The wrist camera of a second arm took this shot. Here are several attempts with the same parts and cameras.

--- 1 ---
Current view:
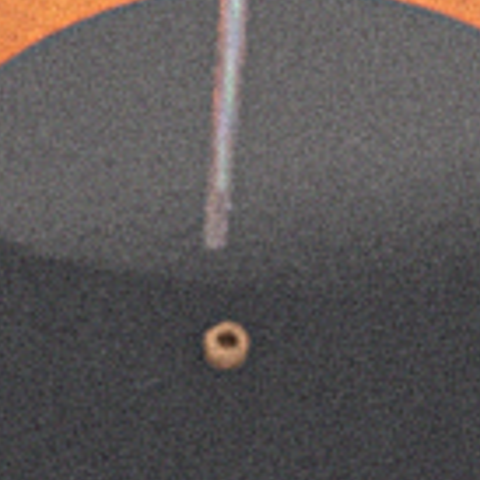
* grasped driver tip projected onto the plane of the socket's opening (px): (211, 328)

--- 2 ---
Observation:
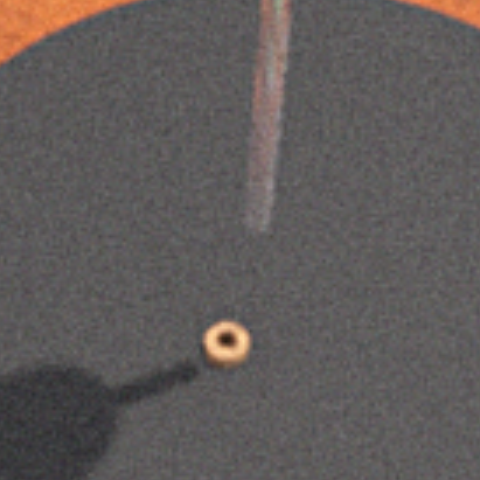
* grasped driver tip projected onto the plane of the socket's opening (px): (248, 335)

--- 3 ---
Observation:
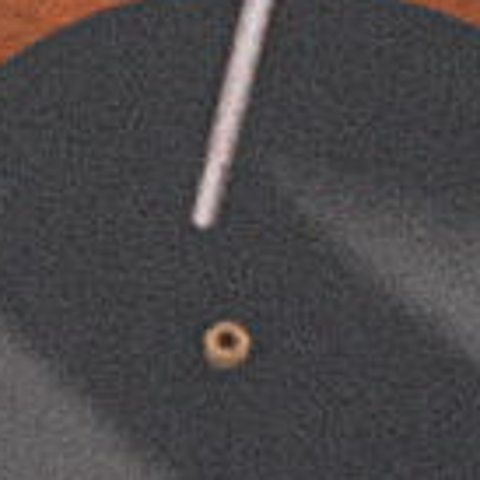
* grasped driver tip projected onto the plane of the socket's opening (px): (200, 329)

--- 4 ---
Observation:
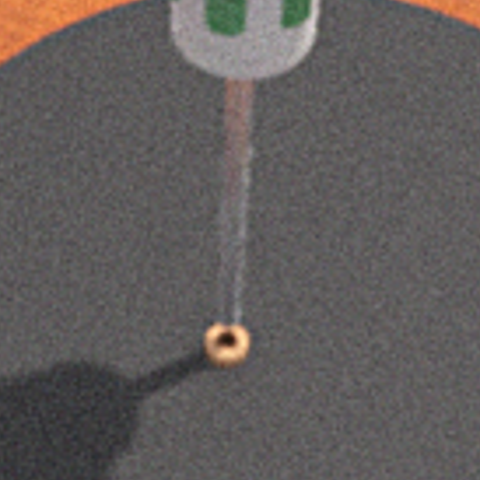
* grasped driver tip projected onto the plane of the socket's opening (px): (226, 339)
